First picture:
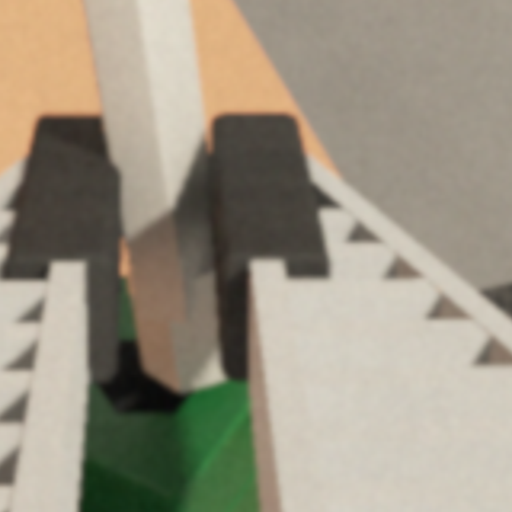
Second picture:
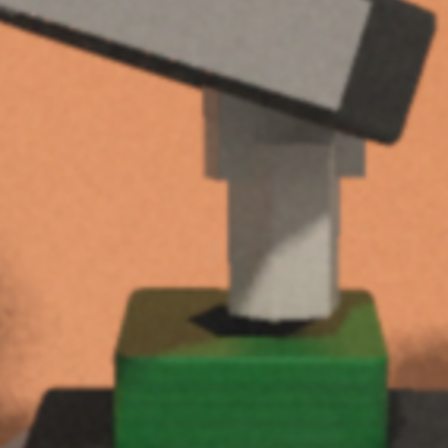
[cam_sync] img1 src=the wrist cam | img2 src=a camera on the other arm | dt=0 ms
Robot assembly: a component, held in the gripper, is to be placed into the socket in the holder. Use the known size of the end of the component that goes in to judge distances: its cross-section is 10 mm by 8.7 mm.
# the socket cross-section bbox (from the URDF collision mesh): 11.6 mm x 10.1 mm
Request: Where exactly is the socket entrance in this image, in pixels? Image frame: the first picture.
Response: (147,376)
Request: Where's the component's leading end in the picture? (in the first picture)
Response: (192,358)
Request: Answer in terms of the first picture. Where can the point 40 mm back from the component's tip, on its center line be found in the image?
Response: (141,24)
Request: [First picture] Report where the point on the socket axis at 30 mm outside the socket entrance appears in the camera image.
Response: (144,150)
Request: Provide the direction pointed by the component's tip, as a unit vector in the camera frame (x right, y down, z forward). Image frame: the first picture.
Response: [0.10, 0.79, 0.61]
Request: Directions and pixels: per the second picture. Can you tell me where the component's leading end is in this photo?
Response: (284,310)
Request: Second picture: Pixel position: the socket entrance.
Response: (251,320)
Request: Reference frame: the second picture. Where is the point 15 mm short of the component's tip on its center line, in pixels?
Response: (284,132)
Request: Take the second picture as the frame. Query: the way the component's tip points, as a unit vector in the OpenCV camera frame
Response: [0.00, 0.97, 0.23]
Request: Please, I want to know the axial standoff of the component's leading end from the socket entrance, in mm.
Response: 2 mm
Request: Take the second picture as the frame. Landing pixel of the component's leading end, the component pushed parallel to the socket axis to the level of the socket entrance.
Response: (284,332)
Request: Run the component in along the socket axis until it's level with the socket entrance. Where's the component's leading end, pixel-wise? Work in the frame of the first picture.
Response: (192,371)
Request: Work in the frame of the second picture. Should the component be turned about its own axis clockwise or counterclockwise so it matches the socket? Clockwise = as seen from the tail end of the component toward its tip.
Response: Clockwise
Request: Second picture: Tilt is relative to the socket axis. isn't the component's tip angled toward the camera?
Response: yes
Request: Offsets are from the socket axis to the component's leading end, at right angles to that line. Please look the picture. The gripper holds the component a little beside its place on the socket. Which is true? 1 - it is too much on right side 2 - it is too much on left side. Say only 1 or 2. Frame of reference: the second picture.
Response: 1
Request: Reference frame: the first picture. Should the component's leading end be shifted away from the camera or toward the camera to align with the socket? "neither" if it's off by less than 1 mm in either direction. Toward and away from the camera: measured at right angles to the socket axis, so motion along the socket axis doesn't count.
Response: neither
